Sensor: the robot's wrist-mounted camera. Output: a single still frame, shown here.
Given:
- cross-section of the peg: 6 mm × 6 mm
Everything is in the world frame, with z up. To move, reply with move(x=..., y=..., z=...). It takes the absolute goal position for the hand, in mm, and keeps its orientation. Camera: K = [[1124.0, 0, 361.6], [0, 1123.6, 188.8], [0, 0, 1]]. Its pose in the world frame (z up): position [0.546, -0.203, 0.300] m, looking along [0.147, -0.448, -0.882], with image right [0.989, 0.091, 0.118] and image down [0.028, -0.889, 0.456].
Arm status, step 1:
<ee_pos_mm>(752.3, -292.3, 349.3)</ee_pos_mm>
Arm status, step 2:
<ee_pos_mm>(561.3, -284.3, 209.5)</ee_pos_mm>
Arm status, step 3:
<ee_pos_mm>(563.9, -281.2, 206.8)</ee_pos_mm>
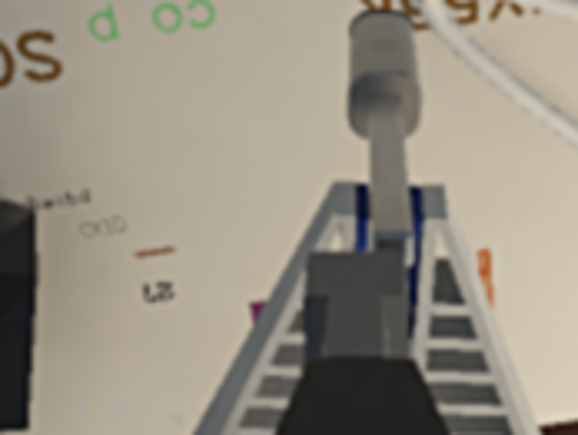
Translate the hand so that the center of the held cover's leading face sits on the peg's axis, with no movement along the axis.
move(x=568.4, y=-277.7, z=207.3)
